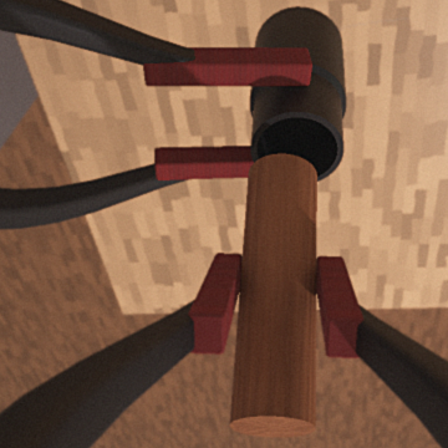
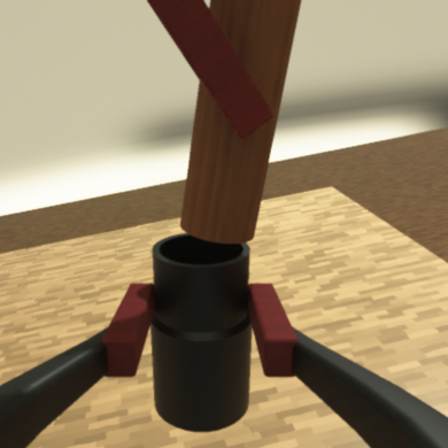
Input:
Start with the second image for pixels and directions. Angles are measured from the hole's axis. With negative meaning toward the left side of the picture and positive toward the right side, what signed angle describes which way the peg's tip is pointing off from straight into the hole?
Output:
-8.5°

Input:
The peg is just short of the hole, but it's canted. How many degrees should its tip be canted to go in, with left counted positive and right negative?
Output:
-8.5°

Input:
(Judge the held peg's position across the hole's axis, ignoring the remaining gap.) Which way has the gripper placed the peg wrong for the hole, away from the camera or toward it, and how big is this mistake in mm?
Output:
Toward the camera, 3.5 mm.

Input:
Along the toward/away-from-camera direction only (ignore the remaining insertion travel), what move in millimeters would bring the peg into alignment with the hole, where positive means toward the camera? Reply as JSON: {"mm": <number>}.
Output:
{"mm": -3.5}

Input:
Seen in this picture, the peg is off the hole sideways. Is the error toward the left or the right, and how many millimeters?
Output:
Toward the right, 4.2 mm

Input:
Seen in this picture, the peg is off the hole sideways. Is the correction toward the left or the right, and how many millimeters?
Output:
Toward the left, 4.2 mm
